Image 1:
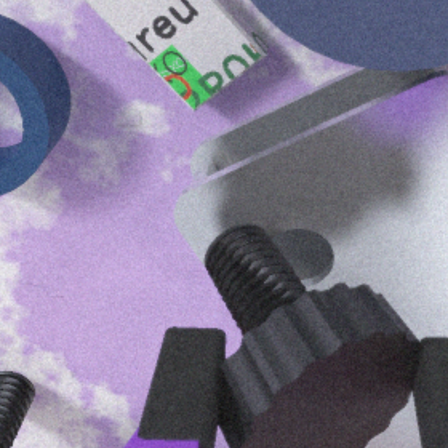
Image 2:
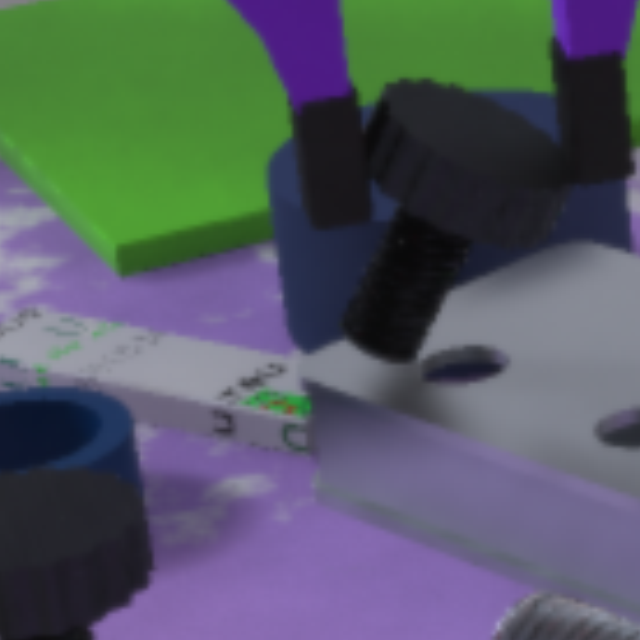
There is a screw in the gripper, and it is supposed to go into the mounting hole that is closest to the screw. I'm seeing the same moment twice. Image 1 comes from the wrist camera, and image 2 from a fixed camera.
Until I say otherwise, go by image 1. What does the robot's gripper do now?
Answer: Tilt the screw's rear end 29.8° left and 7.0° toward the camera, pivoting on its tip. Shift the screw 10.9 mm right and 3.8 mm away from the camera. Then slide it straight in.
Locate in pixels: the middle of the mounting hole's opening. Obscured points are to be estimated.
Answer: [298, 259]
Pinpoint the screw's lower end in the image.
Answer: [235, 249]
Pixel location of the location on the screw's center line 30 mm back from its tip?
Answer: [322, 387]
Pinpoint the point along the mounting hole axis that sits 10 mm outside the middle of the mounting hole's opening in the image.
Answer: [297, 295]
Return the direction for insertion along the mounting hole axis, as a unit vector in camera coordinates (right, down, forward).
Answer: [-0.05, -0.41, 0.91]
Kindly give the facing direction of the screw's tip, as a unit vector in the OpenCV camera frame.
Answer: [-0.52, -0.50, 0.69]
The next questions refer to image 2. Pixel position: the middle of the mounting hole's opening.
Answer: [463, 365]
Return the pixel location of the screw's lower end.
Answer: [377, 341]
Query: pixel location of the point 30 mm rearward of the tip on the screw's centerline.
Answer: [467, 159]
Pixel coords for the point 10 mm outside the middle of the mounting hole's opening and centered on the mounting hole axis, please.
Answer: [455, 298]
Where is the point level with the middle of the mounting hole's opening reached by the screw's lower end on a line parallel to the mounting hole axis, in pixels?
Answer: [380, 367]
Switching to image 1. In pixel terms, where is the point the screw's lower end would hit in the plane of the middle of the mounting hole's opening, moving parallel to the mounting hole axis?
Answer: [238, 236]
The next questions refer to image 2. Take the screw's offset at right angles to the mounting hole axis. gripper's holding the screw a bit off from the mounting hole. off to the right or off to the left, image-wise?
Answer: to the left
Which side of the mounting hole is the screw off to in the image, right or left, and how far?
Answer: Left, 11.2 mm
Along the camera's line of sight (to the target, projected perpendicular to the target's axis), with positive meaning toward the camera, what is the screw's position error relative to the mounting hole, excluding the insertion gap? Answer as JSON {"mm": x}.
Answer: {"mm": -2.7}
